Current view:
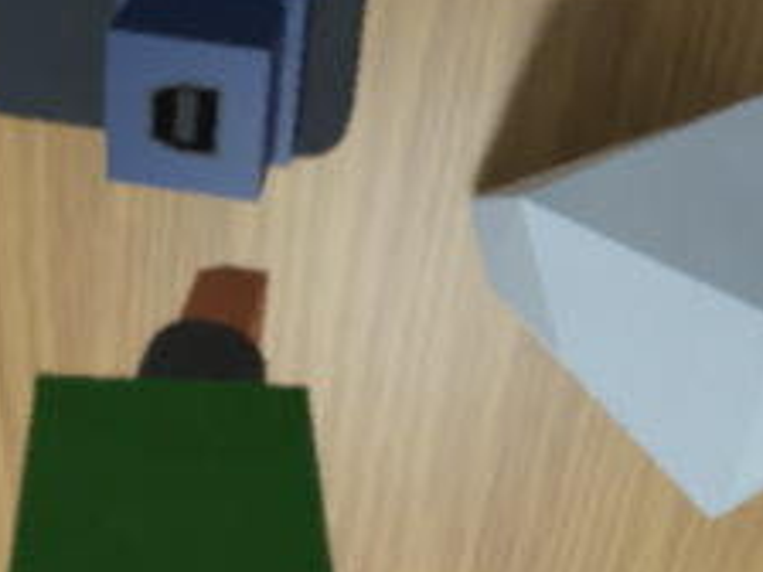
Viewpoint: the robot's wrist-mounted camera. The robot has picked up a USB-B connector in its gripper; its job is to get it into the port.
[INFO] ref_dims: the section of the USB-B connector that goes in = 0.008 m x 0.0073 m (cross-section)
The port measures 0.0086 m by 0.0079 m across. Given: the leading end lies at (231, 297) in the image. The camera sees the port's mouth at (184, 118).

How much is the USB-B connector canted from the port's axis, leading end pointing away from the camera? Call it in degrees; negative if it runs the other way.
0.7
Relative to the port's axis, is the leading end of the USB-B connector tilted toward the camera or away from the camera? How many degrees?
away, 0.7 degrees
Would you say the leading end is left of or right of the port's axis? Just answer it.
right
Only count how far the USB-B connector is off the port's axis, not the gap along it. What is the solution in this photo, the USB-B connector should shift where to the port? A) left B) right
A
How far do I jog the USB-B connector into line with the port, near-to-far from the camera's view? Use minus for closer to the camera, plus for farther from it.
-0.9 mm
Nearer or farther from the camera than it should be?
farther
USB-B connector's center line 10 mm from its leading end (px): (212, 351)
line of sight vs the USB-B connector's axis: 33.9 degrees
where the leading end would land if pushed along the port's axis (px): (277, 163)
